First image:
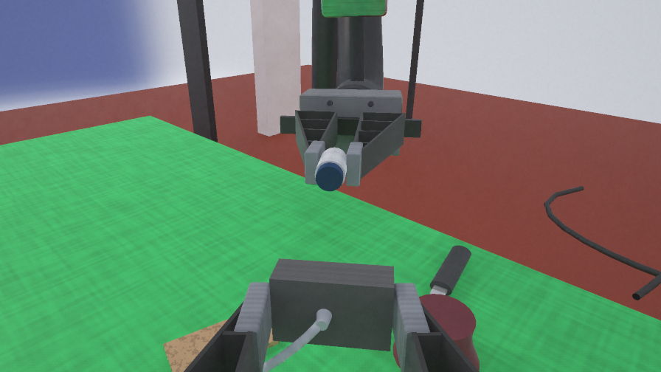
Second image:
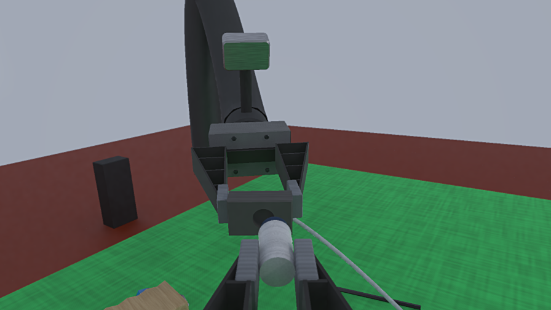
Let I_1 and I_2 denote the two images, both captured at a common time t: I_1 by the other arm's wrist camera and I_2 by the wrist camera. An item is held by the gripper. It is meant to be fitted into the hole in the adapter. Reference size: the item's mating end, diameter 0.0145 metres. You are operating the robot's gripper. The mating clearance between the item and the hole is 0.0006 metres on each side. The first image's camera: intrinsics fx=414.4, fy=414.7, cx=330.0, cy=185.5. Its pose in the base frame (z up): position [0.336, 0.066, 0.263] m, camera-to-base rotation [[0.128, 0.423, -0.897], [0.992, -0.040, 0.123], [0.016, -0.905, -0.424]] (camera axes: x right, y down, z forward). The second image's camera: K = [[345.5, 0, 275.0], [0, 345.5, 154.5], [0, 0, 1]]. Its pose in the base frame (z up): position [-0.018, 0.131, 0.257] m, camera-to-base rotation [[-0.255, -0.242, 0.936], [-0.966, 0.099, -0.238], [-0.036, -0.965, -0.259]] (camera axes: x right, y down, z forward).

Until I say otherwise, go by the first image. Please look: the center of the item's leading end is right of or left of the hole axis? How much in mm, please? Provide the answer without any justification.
14.8 mm left
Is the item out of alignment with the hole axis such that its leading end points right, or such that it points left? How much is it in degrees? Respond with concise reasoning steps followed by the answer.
Leading end at x=329, y=179
30 mm back along its center line: x=333, y=162
If it were straight, that would be at x=335, y=162
The difference has a component of 1.9 px left
At about 1.7 px/mm, that's 1.9 / 1.7 = 1.1 mm
Its rear end leans asin(1.1 / 30) = 2° that way, so its leading end points right
Answer: 2 degrees right
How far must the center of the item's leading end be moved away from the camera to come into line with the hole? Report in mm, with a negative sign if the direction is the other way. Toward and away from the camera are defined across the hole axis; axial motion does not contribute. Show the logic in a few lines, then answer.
The first image: leading end at x=329, y=179, hole at x=329, y=290
The second image: leading end at x=274, y=228, hole at x=263, y=218
Let g be the gap along the axis, d the offset away from the first image's camera, and s the offset to the right in the first image
s ≈ -14.8 mm
In the first image it looks 55.0 mm out along the axis: 0.58 g - 0.82 d - 0.06 s = 55.0
In the second image it looks 4.5 mm out along the axis: 0.5 g + 0.82 d + 0.28 s = 4.5
Solving: g = 58.1 mm, d = -24.9 mm
Answer: 24.9
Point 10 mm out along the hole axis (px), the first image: x=332, y=277
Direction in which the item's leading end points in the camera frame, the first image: [-0.09, 0.35, -0.93]
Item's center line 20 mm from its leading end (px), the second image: x=275, y=251
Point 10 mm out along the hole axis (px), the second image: x=263, y=226
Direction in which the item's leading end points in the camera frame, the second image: [-0.04, -0.33, 0.94]
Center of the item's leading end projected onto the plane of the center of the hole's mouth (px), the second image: x=274, y=182
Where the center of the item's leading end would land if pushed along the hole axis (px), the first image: x=309, y=227
